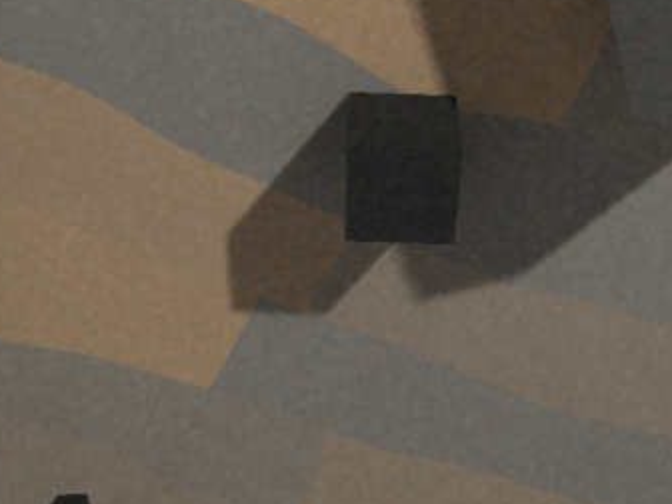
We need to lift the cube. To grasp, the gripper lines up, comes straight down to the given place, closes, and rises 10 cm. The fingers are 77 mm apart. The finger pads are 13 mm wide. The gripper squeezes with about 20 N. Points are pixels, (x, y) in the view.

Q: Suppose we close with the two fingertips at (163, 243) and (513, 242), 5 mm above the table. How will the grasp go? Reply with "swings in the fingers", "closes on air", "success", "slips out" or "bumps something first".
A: closes on air
